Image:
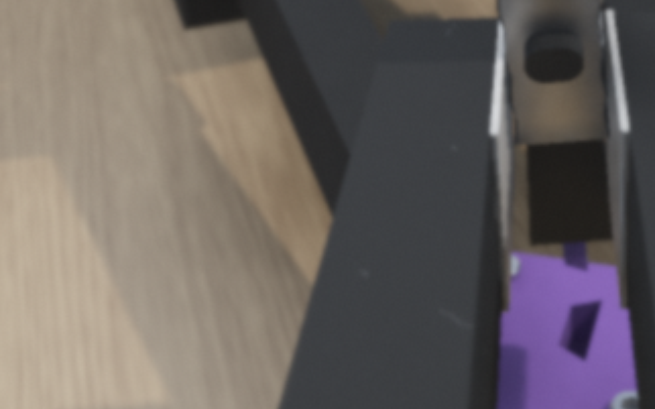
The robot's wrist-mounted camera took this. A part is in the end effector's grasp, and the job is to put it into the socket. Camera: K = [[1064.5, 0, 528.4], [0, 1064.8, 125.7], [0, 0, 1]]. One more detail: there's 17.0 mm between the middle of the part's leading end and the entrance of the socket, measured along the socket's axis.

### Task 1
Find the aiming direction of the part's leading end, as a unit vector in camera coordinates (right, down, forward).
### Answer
[0.10, 0.79, 0.60]
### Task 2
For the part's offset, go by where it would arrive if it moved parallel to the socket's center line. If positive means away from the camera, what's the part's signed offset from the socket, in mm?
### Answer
-2.2 mm
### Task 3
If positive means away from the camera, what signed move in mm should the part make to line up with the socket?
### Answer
+2.2 mm
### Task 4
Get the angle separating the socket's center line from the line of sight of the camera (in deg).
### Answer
48
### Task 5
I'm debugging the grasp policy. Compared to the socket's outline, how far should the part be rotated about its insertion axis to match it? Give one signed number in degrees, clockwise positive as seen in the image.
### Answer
13°
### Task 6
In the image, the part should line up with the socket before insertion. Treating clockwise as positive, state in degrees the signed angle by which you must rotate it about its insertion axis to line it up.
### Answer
+13°
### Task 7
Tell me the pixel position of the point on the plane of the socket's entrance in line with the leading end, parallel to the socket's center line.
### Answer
(573, 337)
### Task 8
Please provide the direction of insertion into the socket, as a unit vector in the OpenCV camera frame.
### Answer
[0.01, 0.85, 0.53]
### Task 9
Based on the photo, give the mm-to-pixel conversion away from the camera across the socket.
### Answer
4.7
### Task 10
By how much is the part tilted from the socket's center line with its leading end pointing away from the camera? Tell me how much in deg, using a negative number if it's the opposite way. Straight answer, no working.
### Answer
6
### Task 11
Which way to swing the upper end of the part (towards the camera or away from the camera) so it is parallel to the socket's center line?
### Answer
Away
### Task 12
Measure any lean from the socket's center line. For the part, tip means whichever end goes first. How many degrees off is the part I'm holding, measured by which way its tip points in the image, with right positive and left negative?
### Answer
5°
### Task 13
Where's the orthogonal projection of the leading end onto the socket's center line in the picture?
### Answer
(581, 235)
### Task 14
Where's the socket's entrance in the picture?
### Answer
(579, 327)
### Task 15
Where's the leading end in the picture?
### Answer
(575, 244)
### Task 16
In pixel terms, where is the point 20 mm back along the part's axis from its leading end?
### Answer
(563, 128)
